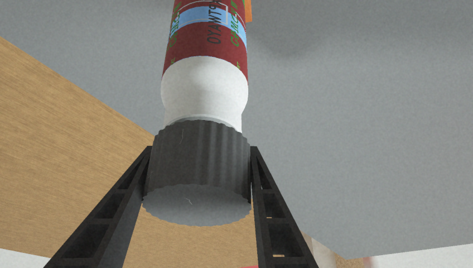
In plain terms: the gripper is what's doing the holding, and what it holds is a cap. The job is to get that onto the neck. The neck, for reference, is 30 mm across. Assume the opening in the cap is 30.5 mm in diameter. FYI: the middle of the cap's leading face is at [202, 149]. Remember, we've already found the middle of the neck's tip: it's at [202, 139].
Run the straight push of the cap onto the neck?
Yes. It's lined up and straight, so push it straight on.
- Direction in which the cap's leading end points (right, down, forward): [0.01, -0.82, 0.58]
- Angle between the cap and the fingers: 25 deg
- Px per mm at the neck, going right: 2.7

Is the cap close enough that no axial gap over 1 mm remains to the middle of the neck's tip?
No
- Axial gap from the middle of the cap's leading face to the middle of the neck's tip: 4.5 mm
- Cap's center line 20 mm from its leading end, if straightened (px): [199, 200]
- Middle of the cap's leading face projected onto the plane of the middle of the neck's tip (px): [202, 139]
